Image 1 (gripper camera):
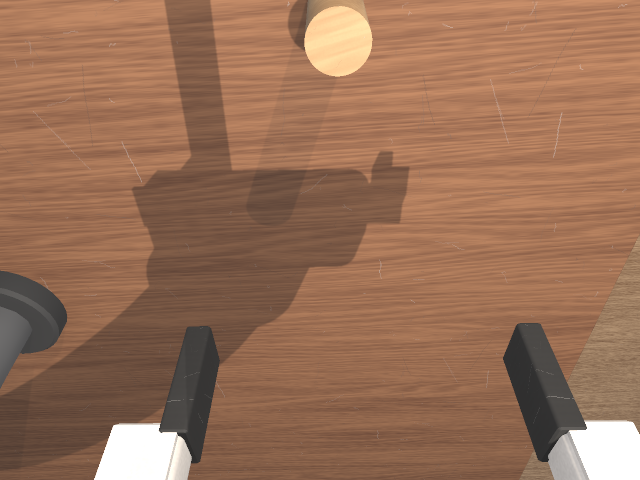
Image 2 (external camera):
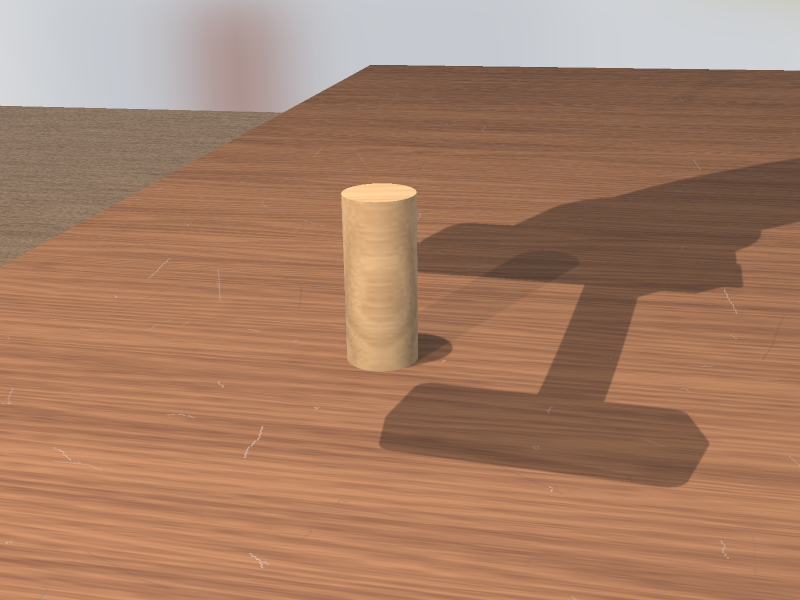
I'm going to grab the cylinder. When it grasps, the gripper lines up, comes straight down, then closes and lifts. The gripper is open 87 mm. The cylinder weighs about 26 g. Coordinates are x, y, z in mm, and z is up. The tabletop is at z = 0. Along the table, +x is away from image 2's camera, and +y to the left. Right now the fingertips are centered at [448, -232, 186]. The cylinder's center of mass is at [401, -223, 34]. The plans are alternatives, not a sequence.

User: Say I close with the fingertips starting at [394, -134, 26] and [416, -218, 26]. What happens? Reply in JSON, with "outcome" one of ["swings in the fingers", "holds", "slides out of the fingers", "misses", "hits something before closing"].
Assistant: {"outcome": "hits something before closing"}

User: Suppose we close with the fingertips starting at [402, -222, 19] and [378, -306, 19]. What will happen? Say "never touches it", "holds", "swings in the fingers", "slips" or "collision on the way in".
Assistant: collision on the way in

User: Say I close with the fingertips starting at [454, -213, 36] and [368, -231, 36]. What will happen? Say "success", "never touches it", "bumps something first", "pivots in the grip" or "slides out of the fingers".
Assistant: success

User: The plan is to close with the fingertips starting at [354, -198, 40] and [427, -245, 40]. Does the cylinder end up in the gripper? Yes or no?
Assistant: Yes

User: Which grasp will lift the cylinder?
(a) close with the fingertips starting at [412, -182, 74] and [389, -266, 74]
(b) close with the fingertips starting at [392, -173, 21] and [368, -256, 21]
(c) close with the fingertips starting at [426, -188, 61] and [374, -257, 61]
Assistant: (c)
